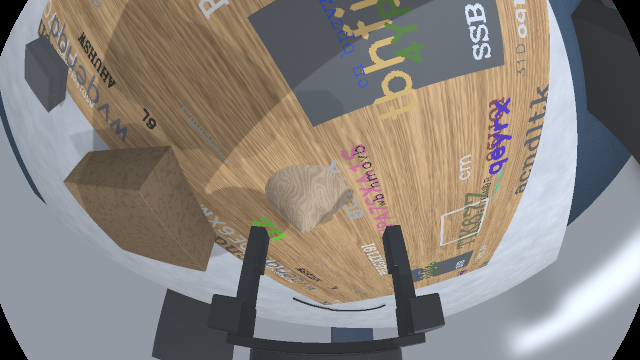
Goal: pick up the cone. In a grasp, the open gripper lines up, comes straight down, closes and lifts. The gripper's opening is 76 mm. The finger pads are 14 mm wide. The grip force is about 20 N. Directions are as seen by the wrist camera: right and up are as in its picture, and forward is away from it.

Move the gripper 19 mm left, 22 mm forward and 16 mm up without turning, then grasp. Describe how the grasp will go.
It slips out of the fingers as they lift.
